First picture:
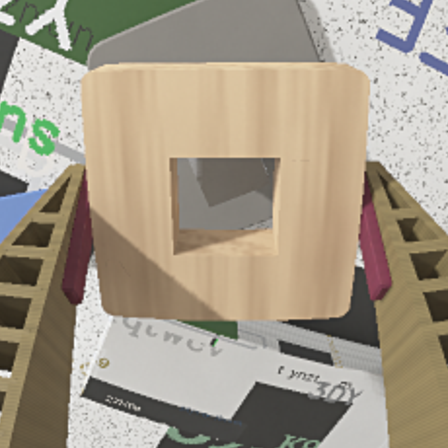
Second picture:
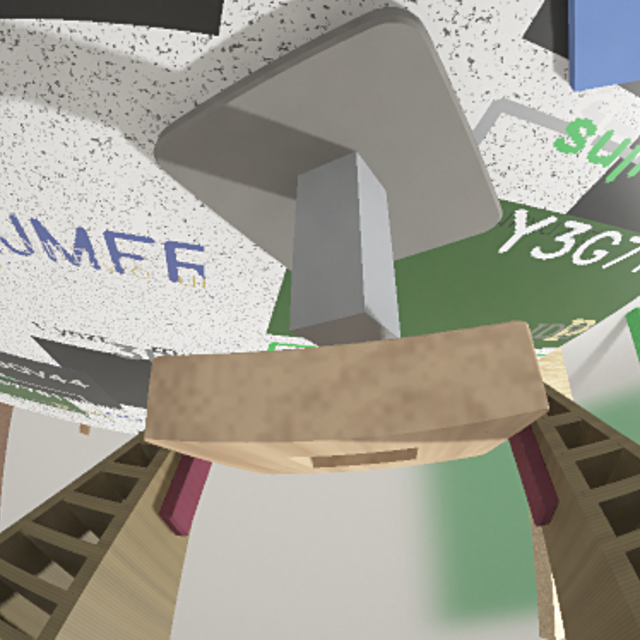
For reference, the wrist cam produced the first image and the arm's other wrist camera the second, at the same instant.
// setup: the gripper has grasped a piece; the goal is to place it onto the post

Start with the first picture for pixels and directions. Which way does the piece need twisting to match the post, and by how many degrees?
Counterclockwise, 22°
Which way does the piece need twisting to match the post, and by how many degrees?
Counterclockwise, 22°
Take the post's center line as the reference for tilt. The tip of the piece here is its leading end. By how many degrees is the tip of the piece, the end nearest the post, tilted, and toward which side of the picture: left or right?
2° to the right
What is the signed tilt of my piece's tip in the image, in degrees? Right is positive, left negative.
2°
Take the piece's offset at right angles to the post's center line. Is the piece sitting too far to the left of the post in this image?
Yes
